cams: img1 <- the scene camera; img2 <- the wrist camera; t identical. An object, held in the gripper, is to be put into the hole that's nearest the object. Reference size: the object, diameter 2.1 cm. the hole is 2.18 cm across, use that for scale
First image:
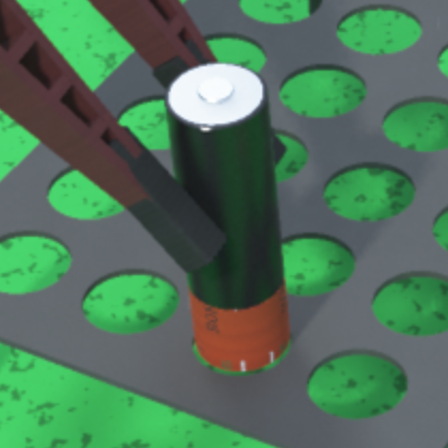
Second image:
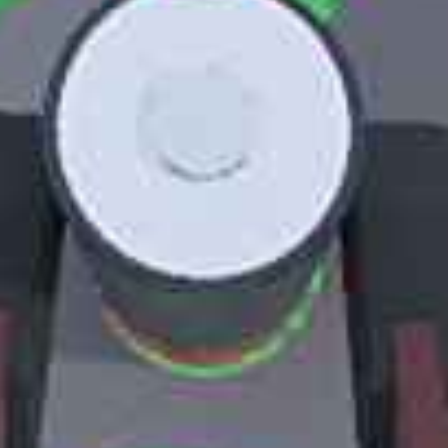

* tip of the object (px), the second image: (201, 251)

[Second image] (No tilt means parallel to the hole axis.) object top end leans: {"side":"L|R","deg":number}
{"side":"R","deg":2.6}
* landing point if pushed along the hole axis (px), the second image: (201, 252)
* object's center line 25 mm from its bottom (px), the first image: (233, 255)
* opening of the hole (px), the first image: (242, 341)
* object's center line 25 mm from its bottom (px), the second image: (201, 216)

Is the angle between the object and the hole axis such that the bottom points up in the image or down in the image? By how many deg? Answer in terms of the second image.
0.2 deg up
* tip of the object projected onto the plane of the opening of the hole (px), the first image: (243, 340)
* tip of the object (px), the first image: (242, 338)

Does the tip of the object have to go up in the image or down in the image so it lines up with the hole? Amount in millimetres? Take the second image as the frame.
0.1 mm down
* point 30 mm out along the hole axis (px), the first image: (234, 238)
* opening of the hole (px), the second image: (205, 252)
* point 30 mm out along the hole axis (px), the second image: (190, 209)
